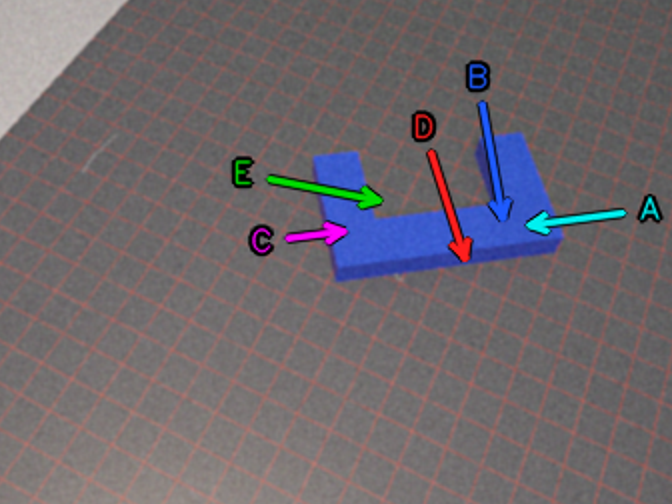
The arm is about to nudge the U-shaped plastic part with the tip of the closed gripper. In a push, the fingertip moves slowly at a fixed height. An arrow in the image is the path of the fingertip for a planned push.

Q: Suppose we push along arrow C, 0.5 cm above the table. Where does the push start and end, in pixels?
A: From [288, 238] to [343, 231]

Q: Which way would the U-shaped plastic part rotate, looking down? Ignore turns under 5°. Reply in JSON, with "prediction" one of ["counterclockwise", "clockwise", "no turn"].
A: {"prediction": "no turn"}
